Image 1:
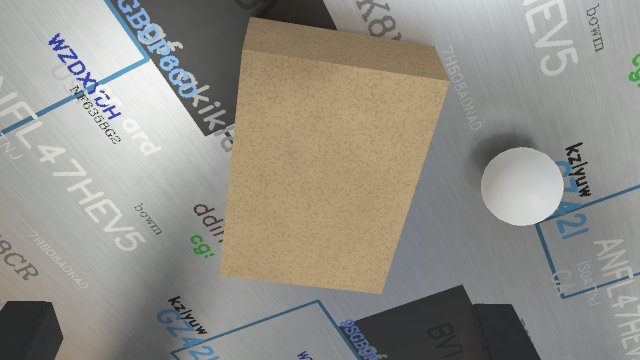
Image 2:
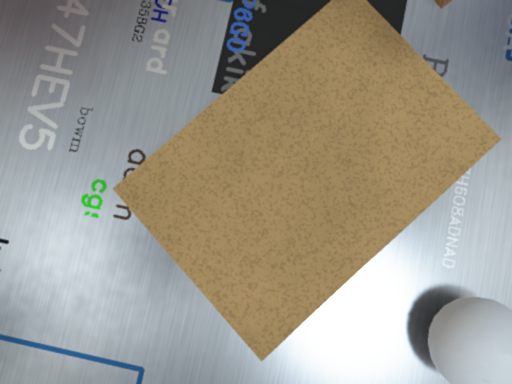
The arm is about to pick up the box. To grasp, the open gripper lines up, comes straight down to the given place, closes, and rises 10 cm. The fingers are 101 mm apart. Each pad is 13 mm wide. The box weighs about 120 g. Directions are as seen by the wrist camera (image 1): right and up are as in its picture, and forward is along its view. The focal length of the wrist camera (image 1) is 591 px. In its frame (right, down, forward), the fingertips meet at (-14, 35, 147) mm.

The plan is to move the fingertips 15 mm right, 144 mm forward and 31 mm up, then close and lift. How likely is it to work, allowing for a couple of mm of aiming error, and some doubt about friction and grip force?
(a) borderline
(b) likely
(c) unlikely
b
